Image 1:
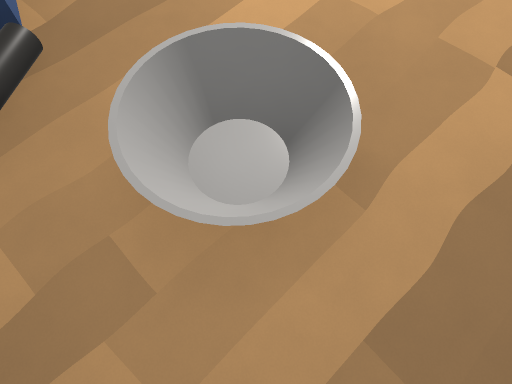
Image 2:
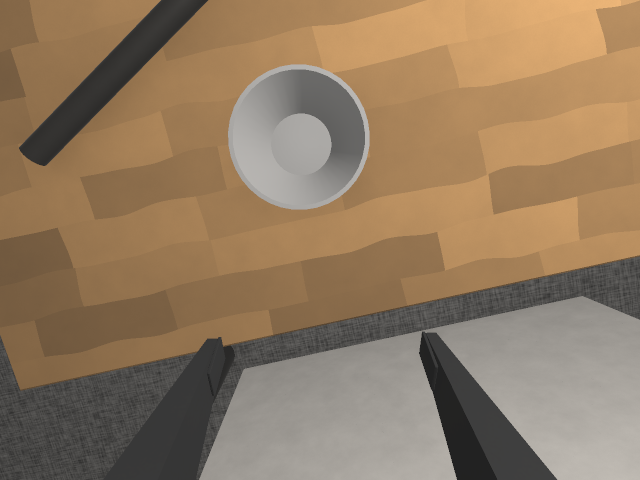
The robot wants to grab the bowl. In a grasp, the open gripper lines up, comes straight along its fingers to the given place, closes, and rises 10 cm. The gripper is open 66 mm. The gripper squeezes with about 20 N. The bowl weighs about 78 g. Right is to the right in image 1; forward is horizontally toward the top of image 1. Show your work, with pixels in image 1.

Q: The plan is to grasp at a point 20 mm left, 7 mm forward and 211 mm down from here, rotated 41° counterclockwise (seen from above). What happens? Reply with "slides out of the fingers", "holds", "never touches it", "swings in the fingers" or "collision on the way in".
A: Open fingertips: (311, 347) and (339, 206)
Their height above the table: 4 mm
Way in: clear.
Between the pads: nothing. They close 11 mm to the side of it.
Answer: never touches it
